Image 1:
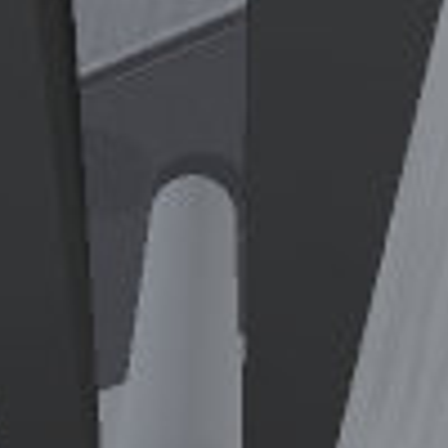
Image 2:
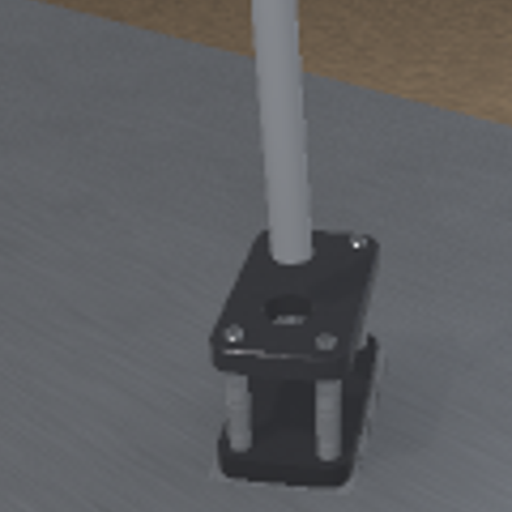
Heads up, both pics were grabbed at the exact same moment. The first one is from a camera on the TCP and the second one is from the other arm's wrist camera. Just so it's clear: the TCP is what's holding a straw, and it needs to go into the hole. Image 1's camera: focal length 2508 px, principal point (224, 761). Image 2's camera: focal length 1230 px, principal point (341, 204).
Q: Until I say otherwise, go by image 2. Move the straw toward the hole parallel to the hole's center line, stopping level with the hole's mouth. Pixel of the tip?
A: (294, 308)
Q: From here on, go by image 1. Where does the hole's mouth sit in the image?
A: (202, 206)
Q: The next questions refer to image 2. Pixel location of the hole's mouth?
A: (289, 309)
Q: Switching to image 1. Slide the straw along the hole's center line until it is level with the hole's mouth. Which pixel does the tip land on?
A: (194, 199)
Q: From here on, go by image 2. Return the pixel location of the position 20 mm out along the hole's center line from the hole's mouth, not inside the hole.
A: (286, 232)
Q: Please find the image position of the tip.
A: (292, 254)
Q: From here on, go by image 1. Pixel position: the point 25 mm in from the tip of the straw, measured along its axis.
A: (190, 265)
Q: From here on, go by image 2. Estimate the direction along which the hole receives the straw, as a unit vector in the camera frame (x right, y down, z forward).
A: [0.01, 0.88, 0.47]
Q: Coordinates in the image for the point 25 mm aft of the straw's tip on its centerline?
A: (284, 152)
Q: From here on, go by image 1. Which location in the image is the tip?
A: (193, 217)
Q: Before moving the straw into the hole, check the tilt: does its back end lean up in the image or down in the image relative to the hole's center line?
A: down
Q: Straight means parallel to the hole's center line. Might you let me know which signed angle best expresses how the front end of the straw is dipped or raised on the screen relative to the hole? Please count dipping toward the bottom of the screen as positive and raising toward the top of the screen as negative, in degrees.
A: -2.6°
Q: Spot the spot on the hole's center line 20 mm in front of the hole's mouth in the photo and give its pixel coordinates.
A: (200, 232)
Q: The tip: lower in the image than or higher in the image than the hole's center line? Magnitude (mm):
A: 0.7 mm higher
